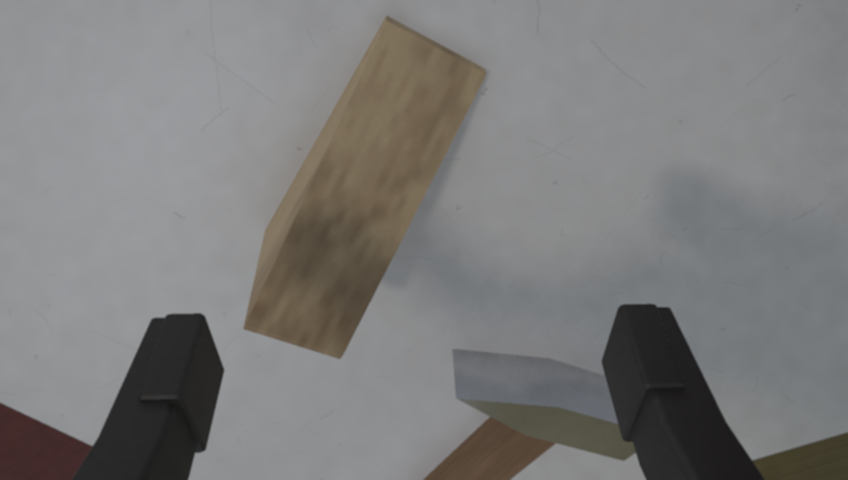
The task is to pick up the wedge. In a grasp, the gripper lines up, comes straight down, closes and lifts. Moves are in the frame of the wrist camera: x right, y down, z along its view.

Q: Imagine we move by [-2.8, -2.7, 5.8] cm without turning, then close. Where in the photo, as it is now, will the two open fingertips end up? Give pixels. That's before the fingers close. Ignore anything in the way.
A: [181, 220] and [457, 215]

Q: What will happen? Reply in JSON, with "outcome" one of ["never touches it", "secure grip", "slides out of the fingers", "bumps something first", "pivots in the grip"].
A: {"outcome": "secure grip"}

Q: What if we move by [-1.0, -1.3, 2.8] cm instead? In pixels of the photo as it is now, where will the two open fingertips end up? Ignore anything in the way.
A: [212, 272] and [537, 266]

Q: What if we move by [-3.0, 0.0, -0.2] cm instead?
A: [66, 344] and [465, 335]
